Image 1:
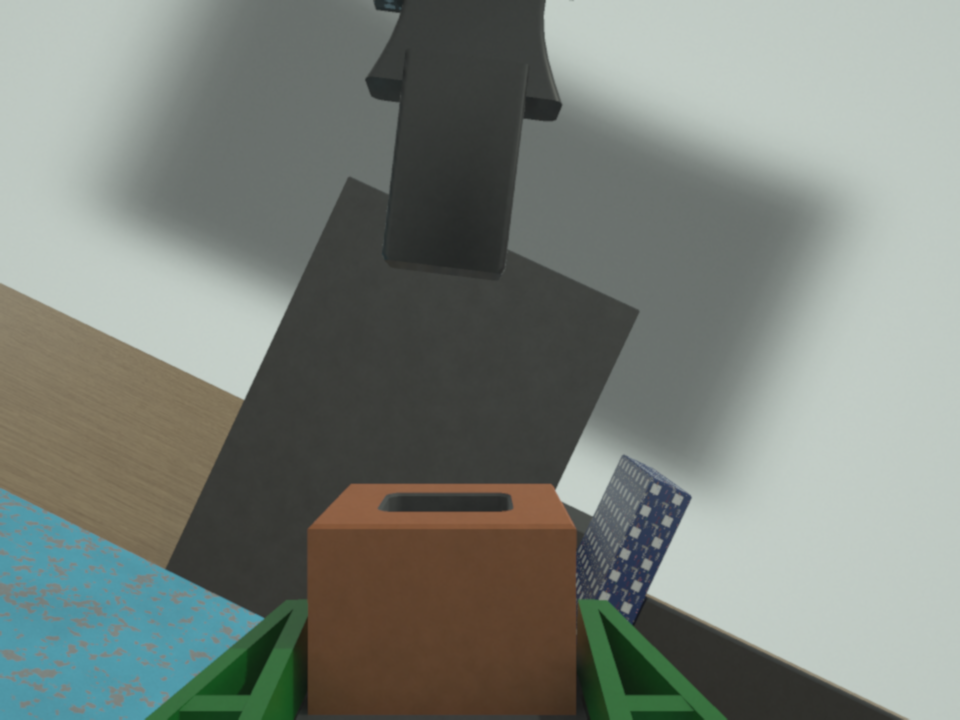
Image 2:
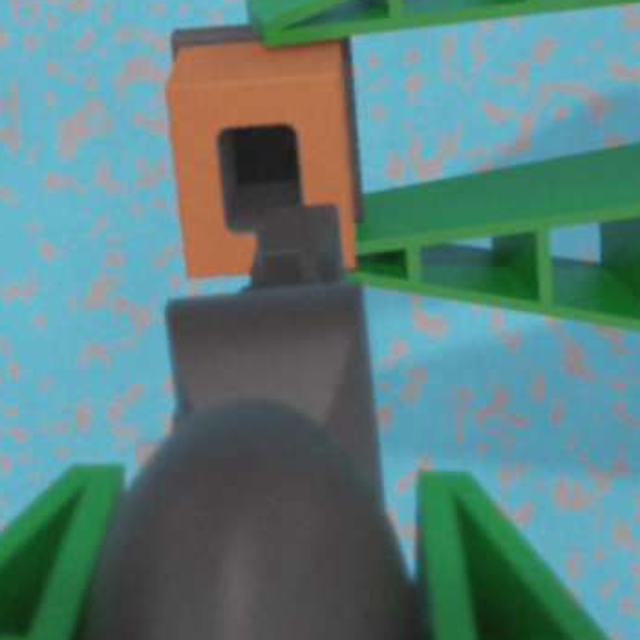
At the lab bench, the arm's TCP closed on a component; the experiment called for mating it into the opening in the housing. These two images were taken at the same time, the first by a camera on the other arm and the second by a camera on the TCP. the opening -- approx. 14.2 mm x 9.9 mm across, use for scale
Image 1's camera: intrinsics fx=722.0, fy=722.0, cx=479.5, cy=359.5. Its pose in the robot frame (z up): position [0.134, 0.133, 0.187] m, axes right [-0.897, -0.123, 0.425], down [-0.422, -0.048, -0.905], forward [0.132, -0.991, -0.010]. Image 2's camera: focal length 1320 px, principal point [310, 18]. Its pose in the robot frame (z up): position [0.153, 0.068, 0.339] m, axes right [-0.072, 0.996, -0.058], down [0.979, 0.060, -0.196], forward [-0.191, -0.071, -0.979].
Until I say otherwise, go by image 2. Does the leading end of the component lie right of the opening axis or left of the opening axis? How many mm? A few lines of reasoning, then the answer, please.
Tip at [306, 259], opening at [260, 179]
Gap along the axis ≈ 25.6 mm
Pushed straight in, it lands at [311, 176]
Its miss has a component of 50.0 px right
Scale that way ≈ 7.81 px/mm
Offset = 50.0 / 7.81 = 6.4 mm
=> right, 6.4 mm
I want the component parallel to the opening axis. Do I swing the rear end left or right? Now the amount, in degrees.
right, 1°
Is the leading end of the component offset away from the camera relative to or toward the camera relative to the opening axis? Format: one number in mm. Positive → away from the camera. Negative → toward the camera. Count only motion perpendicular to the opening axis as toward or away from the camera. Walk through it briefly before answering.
Image 2: tip at [306, 259], opening at [260, 179]
Image 1: tip at [443, 270], opening at [447, 501]
Let g be the gap along the axis, d the offset away from image 2's camera, and s the offset to the right in image 2
s ≈ 6.4 mm
In image 2 it looks 7.7 mm out along the axis: 0.36 g + 0.93 d - 0.05 s = 7.7
In image 1 it looks 23.7 mm out along the axis: 0.98 g + 0.05 d - 0.2 s = 23.7
Solving: g = 25.6 mm, d = -1.3 mm
=> -1.3
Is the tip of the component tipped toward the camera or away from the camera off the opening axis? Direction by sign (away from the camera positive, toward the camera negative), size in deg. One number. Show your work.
If it were straight, the component would be seen about 24° from end-on
It's seen about 17° from end-on
Its rear end leans 24 - 17 = 7° toward the camera, so its tip points away from the camera
=> 7
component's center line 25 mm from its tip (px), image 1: [472, 32]
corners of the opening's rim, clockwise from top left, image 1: [390, 492], [507, 492], [511, 511], [378, 511]
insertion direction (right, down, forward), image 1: [0.00, 1.00, 0.01]
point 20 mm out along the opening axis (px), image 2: [250, 242]
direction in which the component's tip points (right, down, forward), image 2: [0.03, -0.12, 0.99]
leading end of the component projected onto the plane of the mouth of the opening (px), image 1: [443, 514]
